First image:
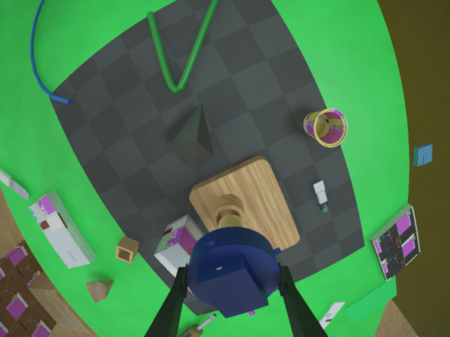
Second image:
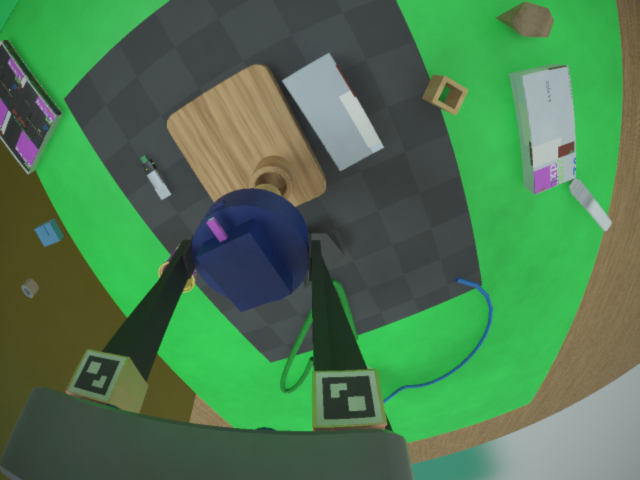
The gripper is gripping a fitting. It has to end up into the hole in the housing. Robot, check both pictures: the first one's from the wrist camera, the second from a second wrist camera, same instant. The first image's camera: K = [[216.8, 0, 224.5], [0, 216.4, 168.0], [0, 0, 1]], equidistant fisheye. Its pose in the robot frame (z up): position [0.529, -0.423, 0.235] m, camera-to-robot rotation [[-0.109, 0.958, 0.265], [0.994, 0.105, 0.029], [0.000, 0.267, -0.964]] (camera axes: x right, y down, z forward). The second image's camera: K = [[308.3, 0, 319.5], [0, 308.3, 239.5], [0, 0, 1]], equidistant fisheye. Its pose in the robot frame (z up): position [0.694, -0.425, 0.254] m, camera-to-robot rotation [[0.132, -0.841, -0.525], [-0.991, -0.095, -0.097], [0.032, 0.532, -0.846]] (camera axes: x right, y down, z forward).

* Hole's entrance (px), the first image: (229, 219)
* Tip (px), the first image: (230, 224)
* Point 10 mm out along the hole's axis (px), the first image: (229, 225)
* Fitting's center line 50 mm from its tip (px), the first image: (232, 265)
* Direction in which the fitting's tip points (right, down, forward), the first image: [0.00, -0.27, 0.96]
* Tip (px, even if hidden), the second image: (266, 197)
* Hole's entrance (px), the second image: (270, 187)
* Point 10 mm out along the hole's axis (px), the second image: (268, 193)
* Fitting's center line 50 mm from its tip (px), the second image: (253, 242)
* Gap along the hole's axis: 11.1 mm
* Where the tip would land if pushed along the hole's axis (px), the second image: (268, 190)
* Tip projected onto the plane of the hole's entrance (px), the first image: (230, 217)

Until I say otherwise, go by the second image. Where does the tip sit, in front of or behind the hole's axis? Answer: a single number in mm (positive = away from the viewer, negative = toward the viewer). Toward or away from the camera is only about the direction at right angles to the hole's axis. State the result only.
+2.4

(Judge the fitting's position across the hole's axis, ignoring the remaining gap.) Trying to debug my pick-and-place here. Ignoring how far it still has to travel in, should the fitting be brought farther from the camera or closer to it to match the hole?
Closer

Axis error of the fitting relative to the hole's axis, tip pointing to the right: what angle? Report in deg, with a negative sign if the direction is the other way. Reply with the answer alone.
0

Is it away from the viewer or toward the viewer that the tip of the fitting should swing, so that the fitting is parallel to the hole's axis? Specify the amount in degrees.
0 degrees
